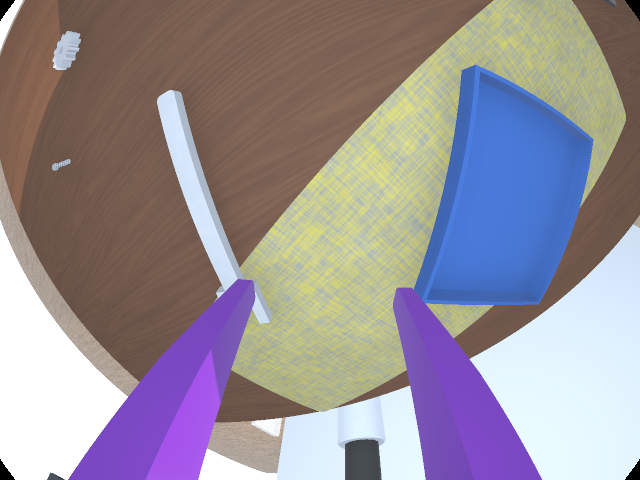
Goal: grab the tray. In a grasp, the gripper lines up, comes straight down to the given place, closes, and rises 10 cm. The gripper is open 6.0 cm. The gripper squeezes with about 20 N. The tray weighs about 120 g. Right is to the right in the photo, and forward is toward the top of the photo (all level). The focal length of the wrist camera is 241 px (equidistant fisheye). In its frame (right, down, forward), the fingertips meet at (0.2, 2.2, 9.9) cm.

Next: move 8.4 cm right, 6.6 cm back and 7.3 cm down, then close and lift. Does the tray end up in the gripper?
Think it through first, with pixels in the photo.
Open fingertips: (391, 303) and (453, 302)
Their height above the table: 1.5 cm
Way in: a finger hits the tray at (461, 301).
Answer: No

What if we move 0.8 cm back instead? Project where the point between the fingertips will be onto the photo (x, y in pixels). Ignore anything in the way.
(324, 309)

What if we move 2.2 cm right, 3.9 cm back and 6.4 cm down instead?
(356, 284)
